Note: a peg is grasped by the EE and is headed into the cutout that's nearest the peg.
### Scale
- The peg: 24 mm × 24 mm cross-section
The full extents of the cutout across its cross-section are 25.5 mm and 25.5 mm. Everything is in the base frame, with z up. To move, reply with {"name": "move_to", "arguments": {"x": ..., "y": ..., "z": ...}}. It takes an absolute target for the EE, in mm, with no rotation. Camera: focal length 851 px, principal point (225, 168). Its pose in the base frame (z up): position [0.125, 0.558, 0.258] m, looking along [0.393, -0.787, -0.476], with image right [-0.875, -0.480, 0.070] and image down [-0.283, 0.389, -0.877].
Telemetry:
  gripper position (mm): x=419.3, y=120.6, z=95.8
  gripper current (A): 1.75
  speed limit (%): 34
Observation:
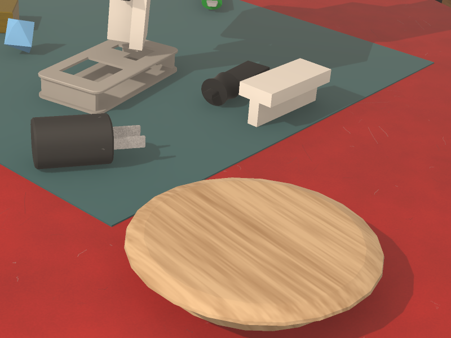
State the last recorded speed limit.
34%
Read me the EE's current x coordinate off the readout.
419.3 mm
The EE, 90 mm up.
{"name": "move_to", "arguments": {"x": 419.3, "y": 120.6, "z": 185.8}}
